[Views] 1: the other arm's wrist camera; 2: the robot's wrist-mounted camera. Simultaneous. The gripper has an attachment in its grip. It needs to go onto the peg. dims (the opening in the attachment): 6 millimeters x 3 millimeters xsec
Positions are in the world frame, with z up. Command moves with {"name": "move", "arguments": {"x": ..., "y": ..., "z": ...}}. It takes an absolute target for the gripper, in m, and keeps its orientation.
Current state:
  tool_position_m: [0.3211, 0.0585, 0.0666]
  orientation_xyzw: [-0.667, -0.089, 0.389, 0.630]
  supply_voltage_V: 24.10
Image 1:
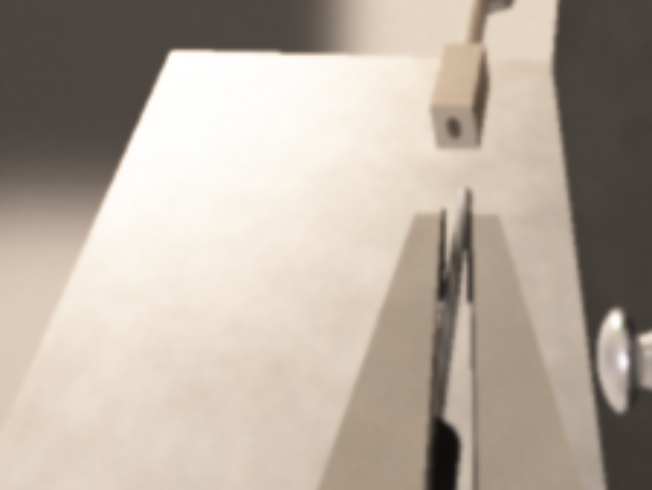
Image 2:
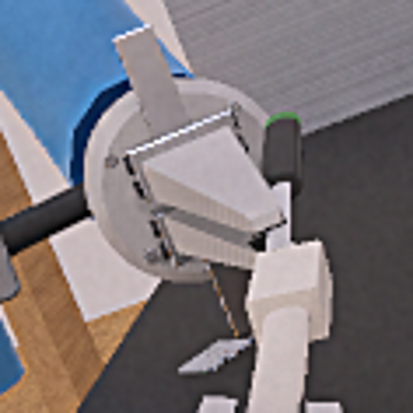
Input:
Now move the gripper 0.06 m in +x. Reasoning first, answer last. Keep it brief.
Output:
Now at [0.3211, 0.0585, 0.0666]
Move by [0.0600, 0.0000, 0.0000]
x: 0.3211 + 0.0600 = 0.3811
y: 0.0585 + 0.0000 = 0.0585
z: 0.0666 + 0.0000 = 0.0666
Final answer: {"name": "move", "arguments": {"x": 0.3811, "y": 0.0585, "z": 0.0666}}
